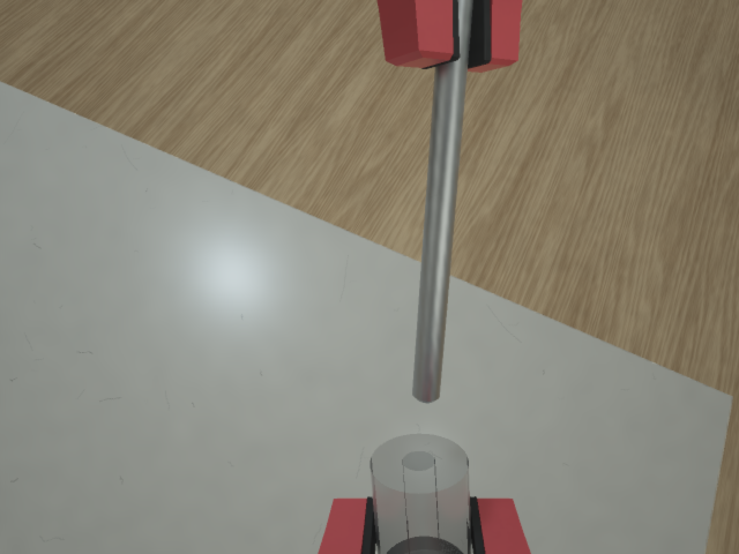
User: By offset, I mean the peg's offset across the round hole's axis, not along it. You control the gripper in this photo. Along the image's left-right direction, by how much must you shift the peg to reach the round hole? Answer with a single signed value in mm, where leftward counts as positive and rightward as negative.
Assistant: +1.9 mm
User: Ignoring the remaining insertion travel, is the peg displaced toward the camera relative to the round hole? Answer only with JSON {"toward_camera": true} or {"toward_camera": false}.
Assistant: {"toward_camera": true}
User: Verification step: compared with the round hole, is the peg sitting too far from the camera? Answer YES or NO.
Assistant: NO
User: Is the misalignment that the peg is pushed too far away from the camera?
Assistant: No
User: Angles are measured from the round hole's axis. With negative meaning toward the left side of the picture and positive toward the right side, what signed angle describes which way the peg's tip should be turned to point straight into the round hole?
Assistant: +7°
